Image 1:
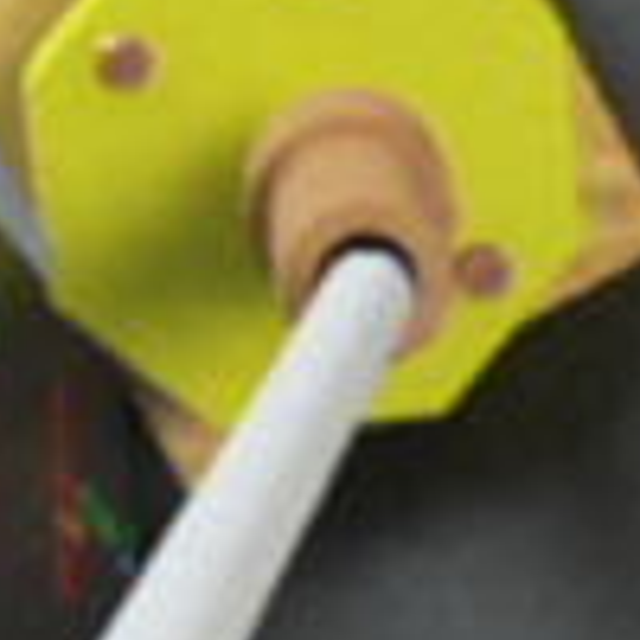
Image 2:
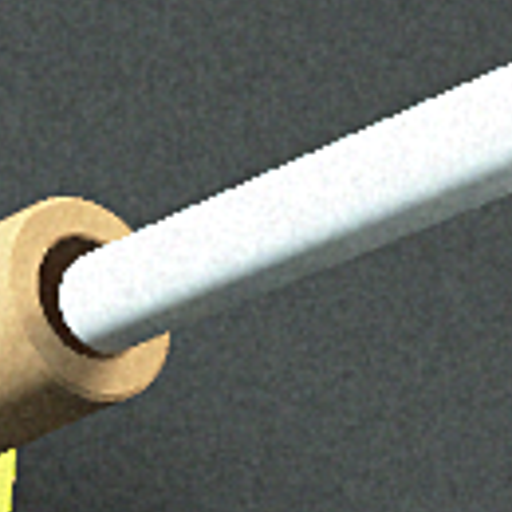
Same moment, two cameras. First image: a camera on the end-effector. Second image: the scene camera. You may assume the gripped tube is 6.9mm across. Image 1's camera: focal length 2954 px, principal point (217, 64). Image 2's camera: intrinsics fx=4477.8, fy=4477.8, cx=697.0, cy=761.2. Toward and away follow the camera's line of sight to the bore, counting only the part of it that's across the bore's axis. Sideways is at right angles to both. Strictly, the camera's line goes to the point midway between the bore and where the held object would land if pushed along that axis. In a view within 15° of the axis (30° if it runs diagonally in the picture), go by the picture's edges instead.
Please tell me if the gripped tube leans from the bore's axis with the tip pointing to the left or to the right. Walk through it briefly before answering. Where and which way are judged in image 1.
Tip at (369, 296)
50 mm back along its center line: (246, 517)
If it were straight, that would be at (409, 500)
The difference has a component of 162.8 px to the left
At about 15.86 px/mm, that's 162.8 / 15.86 = 10.3 mm
Its back end leans asin(10.3 / 50) = 12° that way, so its tip points to the right
=> Right
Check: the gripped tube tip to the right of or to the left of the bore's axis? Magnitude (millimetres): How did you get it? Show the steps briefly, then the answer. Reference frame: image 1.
Tip at (369, 296), bore at (365, 284)
Gap along the axis ≈ 0.9 mm
Pushed straight in, it lands at (368, 293)
Its miss has a component of 3.3 px to the right
Scale that way ≈ 12.54 px/mm
Offset = 3.3 / 12.54 = 0.3 mm
=> Right, 0.3 mm
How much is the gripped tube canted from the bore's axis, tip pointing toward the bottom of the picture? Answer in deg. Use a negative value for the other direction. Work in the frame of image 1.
-2
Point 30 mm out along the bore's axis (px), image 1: (386, 392)
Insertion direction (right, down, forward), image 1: [0.00, -0.18, 0.98]
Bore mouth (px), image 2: (90, 297)
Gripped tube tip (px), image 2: (106, 302)
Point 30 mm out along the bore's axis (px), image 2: (386, 155)
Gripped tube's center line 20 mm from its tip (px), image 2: (257, 237)
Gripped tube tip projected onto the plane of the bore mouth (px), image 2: (98, 306)
